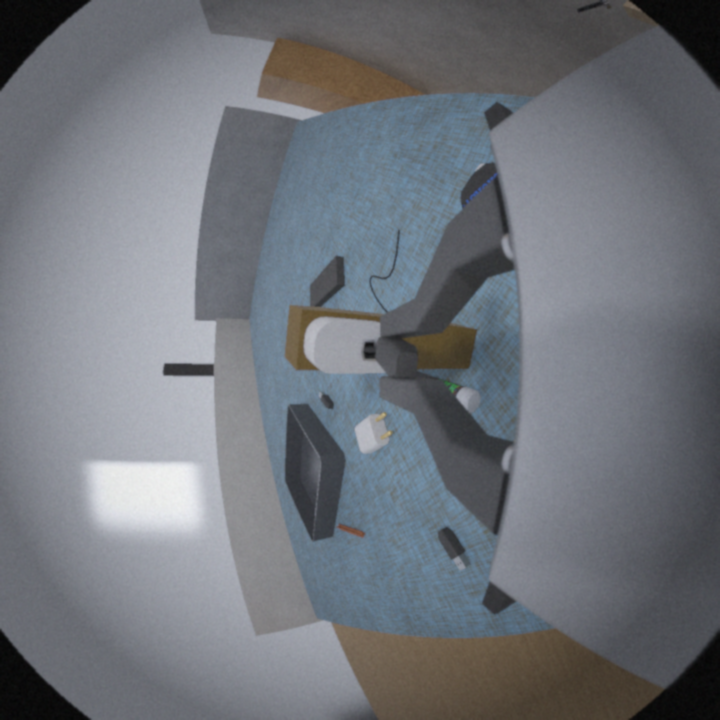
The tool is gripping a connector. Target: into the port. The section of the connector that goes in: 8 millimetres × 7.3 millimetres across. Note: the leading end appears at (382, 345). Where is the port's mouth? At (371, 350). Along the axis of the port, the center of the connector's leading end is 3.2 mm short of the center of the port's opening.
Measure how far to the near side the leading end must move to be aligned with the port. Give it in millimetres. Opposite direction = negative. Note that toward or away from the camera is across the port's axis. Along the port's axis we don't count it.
+2.3
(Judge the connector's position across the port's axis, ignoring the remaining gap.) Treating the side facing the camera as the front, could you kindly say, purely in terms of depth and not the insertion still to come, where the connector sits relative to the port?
Behind it
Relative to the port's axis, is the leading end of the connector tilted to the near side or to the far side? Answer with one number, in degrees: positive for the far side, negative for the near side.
+21
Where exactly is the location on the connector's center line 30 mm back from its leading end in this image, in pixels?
(399, 359)
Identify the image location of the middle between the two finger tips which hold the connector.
(393, 356)
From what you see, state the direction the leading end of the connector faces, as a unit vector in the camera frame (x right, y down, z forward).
[-0.12, -0.21, 0.97]
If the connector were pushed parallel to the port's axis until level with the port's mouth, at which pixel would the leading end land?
(379, 343)
